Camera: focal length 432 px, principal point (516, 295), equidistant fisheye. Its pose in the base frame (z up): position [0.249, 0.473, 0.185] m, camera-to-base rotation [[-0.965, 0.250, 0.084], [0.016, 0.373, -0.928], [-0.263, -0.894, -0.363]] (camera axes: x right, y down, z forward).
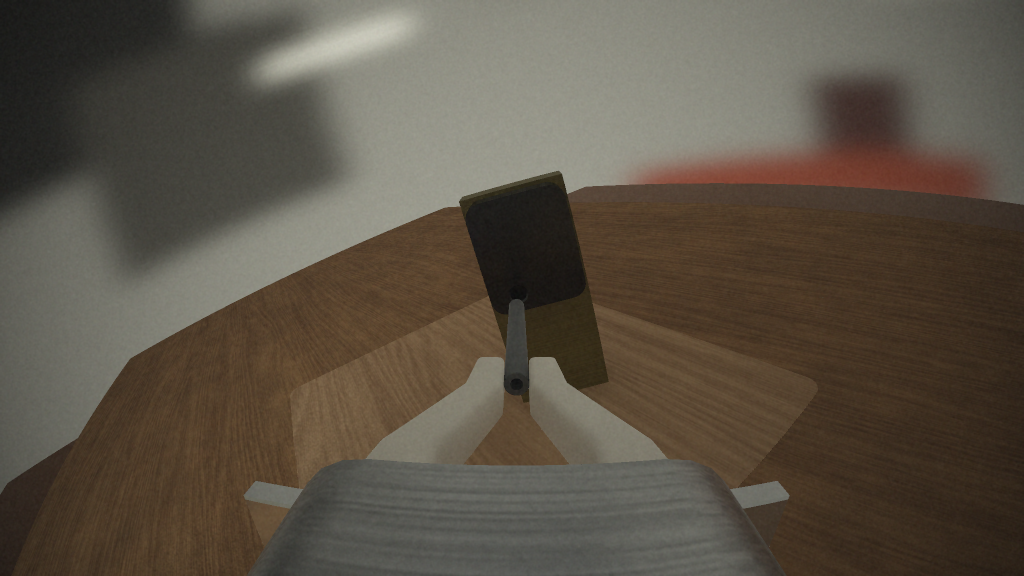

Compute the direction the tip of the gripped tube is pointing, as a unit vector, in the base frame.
[0.03, -0.99, -0.16]
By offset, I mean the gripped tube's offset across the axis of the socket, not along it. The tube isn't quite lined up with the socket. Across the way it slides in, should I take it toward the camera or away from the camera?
away
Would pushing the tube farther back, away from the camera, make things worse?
No
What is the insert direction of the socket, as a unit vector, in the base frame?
[0.00, -1.00, 0.00]
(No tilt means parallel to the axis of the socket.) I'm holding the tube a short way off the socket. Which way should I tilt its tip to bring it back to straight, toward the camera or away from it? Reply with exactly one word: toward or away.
toward
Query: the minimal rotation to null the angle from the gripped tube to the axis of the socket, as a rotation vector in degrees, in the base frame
[-9, 0, -2]
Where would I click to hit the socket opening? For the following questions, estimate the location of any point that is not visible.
(518, 294)
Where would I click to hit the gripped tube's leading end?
(516, 306)
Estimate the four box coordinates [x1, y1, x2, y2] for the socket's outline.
[510, 286, 526, 301]
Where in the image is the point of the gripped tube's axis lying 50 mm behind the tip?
(516, 333)
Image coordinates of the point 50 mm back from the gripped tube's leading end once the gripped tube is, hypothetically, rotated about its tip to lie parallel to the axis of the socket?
(518, 350)
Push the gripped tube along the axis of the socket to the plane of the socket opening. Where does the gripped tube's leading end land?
(516, 291)
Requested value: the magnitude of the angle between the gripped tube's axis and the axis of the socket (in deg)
9°
